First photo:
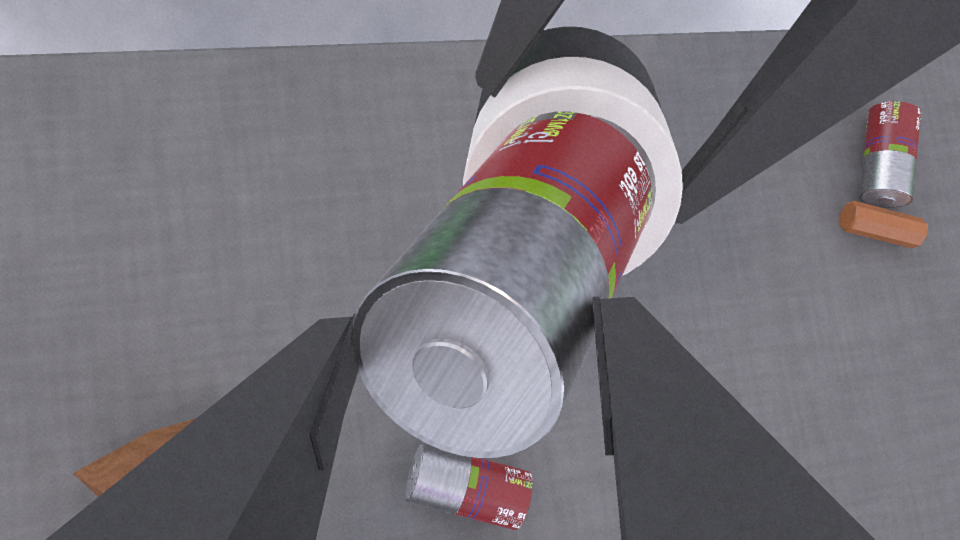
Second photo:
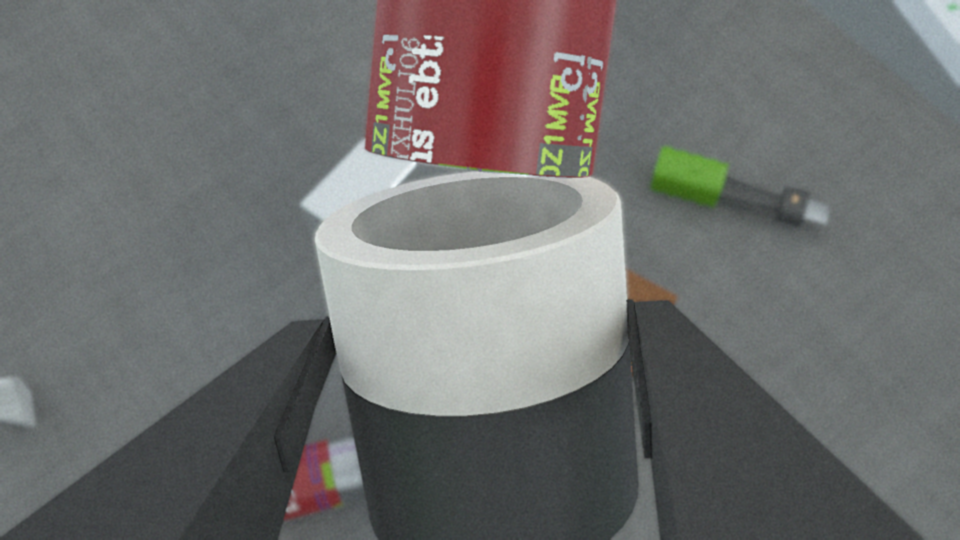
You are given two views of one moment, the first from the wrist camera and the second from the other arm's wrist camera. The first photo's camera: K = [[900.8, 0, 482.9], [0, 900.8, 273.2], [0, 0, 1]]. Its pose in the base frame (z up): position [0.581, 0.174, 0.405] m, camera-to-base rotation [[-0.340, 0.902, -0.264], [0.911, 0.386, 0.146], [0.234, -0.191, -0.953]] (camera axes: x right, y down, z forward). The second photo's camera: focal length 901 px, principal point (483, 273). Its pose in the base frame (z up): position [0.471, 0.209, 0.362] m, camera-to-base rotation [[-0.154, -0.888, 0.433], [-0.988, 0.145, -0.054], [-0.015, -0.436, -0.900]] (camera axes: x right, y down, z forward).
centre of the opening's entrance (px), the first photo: (571, 193)
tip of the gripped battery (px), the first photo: (570, 189)
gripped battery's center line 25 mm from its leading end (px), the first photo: (521, 264)
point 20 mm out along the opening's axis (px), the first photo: (574, 248)
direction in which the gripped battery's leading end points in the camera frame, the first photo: [0.35, -0.49, 0.80]
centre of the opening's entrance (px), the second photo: (466, 210)
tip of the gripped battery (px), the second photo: (478, 164)
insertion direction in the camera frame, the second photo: [0.12, 0.93, 0.36]
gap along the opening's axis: 6.1 mm
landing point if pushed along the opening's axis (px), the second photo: (484, 214)
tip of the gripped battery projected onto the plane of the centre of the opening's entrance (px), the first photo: (569, 174)
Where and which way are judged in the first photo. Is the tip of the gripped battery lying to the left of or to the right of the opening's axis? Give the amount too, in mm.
left, 0.2 mm
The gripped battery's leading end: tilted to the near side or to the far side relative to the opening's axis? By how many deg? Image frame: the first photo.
near side, 1 deg
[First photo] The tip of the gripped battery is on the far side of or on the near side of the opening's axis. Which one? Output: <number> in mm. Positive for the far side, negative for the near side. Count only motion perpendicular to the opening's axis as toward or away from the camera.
-3.4
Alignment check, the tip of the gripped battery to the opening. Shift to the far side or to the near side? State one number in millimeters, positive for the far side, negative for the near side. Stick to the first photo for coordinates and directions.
3.4
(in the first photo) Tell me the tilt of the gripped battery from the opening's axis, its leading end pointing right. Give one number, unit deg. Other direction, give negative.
17
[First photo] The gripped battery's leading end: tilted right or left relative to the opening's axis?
right
